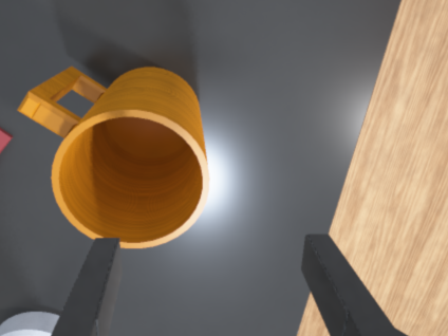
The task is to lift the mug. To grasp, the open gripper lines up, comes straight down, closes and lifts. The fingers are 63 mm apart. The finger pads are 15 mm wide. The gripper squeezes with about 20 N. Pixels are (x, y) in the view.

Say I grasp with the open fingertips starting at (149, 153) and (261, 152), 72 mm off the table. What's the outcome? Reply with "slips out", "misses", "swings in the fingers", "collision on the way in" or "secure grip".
secure grip
